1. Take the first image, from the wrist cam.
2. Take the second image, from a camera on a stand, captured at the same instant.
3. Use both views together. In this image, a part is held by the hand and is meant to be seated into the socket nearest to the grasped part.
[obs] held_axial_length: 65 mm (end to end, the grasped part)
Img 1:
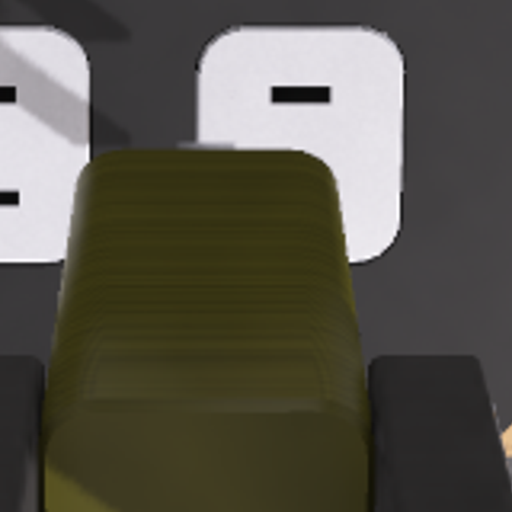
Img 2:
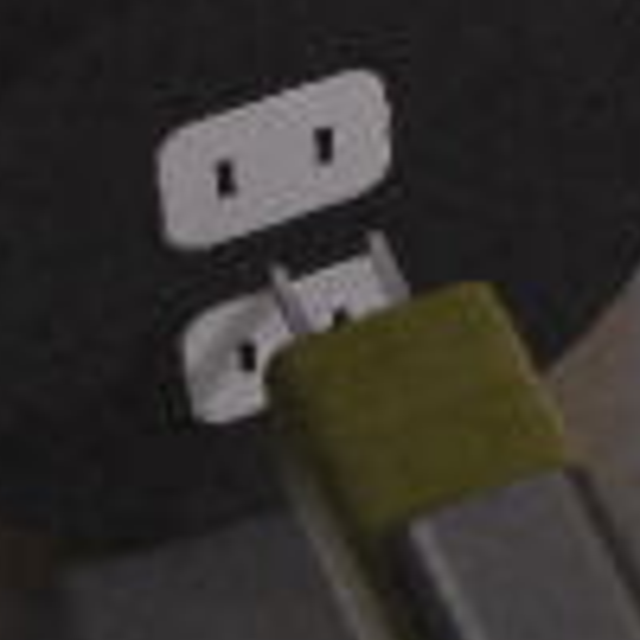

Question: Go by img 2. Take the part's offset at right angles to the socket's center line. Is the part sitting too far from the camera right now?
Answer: Yes
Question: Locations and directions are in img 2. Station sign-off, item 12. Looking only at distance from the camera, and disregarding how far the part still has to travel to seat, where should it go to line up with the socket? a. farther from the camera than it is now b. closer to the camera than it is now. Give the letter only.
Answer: b
